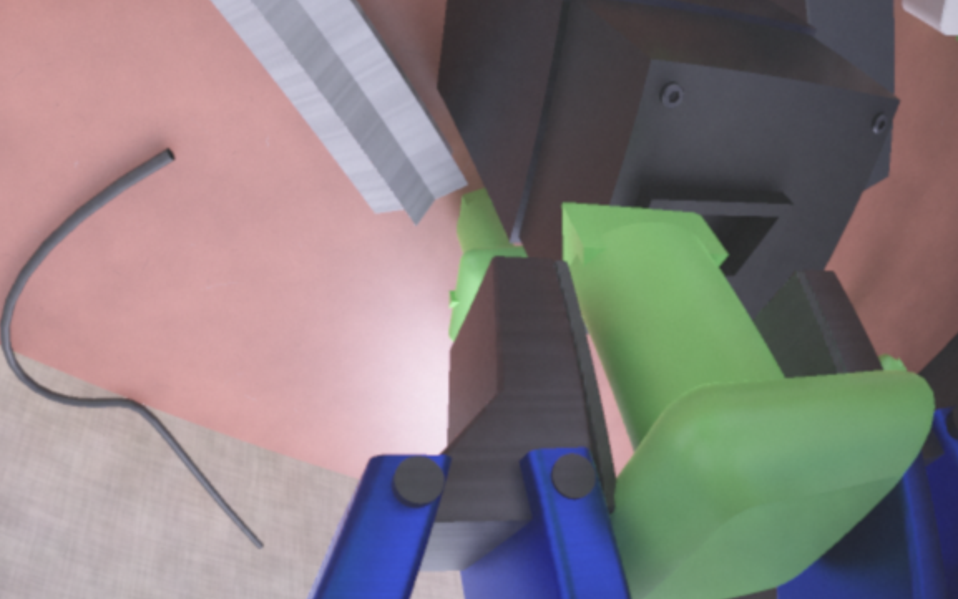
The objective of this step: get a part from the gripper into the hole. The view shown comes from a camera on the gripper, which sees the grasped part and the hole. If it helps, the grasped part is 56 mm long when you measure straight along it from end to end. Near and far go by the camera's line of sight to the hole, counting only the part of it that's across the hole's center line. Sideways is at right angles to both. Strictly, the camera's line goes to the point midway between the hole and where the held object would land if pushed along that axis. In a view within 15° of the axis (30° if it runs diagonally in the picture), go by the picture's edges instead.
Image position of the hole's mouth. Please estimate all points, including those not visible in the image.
(710, 247)

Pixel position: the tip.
(621, 236)

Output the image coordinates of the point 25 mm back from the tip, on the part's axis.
(682, 350)

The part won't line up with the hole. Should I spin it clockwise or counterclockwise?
Spin it 2° counterclockwise.

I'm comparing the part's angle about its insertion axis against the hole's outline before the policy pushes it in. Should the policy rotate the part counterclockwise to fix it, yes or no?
Yes.

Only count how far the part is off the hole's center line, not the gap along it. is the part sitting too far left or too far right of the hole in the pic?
too far left

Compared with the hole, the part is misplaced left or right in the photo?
Left

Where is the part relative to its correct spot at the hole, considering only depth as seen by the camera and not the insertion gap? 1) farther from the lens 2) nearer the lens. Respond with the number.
2

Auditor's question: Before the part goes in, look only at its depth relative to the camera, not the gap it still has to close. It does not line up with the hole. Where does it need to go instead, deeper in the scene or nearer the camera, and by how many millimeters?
Deeper in the scene, 25.0 mm

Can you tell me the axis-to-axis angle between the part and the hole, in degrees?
2
